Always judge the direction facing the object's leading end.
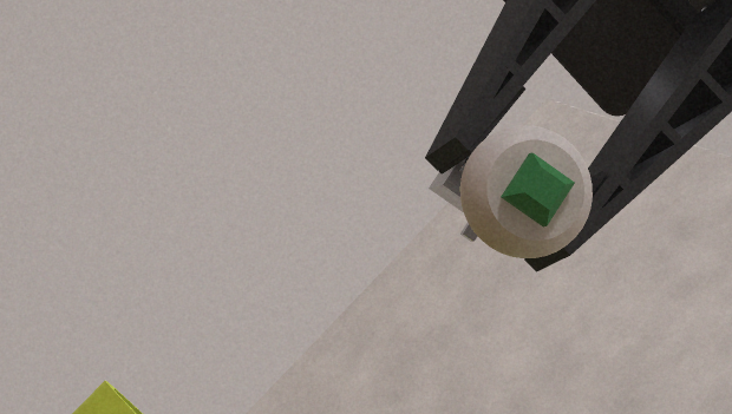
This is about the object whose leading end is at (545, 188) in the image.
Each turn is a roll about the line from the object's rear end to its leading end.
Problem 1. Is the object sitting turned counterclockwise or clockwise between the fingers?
Counterclockwise

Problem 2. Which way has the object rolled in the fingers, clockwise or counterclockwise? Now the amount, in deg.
11 degrees counterclockwise
